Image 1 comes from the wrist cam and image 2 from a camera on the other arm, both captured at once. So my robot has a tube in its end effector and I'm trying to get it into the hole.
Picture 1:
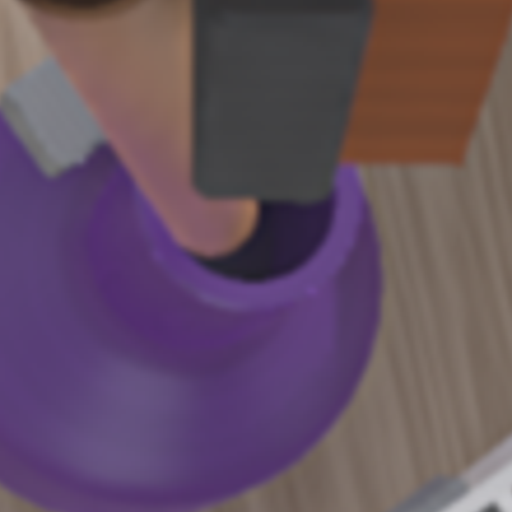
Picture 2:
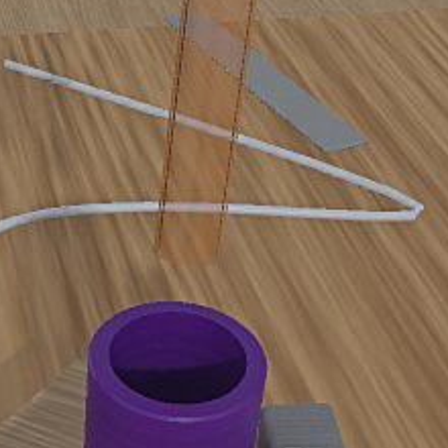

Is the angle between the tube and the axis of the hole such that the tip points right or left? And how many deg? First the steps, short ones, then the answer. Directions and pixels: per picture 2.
Tip at [187, 253]
20 mm back along its center line: [205, 106]
If it were straight, that would be at [200, 122]
The difference has a component of 3.4 px right
At about 8.08 px/mm, that's 3.4 / 8.08 = 0.4 mm
Its tail end leans asin(0.4 / 20) = 1° that way, so its tip points left
Answer: 1 deg left
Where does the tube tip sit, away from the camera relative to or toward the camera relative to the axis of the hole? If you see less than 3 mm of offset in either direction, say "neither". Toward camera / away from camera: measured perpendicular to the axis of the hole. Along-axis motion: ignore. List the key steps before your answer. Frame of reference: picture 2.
Picture 2: tip at [187, 253], hole at [177, 356]
Picture 1: tip at [210, 209], hole at [250, 195]
Let g be the gap along the axis, d the offset away from picture 2's camera, and s the offset to the right in picture 2
s ≈ -0.2 mm
In picture 2 it looks 13.7 mm out along the axis: 0.75 g + 0.66 d = 13.7
In picture 1 it looks -4.0 mm out along the axis: 0.28 g - 0.94 d + 0.21 s = -4.0
Solving: g = 11.5 mm, d = 7.6 mm
Answer: away
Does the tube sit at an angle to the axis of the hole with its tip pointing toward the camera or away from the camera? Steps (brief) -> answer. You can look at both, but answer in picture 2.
If it were straight, the tube would be seen about 54° from end-on
It's seen about 69° from end-on
Its tail end leans 69 - 54 = 15° away from the camera, so its tip points toward the camera
Answer: toward
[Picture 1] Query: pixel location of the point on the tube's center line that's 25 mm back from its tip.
[200, 188]
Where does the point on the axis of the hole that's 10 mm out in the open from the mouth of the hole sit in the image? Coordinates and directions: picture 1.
[271, 176]
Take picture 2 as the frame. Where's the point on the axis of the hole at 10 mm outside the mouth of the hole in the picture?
[183, 297]
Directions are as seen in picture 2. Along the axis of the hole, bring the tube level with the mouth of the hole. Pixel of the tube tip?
[180, 319]
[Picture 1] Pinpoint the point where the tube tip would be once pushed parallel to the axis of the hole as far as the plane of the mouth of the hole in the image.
[187, 230]
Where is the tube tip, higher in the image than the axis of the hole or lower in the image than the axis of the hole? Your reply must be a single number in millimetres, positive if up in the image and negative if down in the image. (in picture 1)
-3.9
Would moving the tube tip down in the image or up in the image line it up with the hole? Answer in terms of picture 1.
up
